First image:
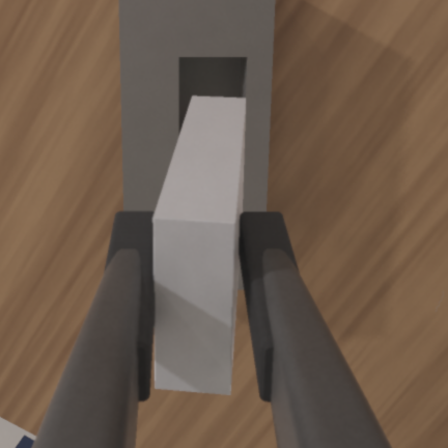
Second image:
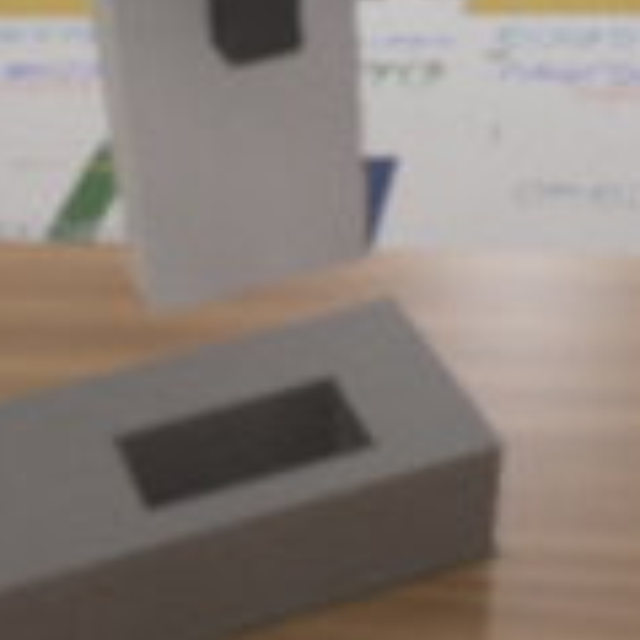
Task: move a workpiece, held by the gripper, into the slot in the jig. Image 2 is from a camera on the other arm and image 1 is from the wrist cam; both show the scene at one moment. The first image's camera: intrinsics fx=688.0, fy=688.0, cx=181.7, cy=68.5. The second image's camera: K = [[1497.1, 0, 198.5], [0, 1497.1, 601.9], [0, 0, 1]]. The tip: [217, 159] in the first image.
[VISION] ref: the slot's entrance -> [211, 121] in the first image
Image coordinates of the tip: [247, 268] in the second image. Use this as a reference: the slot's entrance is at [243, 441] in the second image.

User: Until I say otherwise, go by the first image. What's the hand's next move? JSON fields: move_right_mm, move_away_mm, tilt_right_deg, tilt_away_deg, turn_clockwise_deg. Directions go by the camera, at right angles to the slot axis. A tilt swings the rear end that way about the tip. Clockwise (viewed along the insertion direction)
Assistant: {"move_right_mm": -0.3, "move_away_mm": 2.3, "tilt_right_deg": 7, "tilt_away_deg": 1, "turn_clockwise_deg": 0}

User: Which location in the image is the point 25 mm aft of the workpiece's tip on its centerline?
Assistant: [209, 209]

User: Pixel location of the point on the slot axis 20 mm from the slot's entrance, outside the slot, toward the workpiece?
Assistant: [215, 149]

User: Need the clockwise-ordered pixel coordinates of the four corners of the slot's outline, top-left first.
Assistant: [178, 57], [247, 57], [243, 182], [178, 182]

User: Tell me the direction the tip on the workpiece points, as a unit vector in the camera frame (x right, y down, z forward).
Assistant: [0.12, -0.28, 0.95]

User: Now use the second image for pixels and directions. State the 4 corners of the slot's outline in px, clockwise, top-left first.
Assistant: [111, 436], [331, 375], [378, 446], [146, 512]

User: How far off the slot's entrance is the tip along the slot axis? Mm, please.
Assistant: 31.2 mm

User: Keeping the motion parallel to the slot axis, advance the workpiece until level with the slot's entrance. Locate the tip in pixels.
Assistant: [257, 437]

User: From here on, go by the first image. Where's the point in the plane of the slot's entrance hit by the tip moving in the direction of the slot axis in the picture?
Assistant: [212, 113]

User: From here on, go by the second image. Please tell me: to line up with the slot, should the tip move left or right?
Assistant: left

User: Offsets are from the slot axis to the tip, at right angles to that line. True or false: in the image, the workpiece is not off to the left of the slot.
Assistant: True
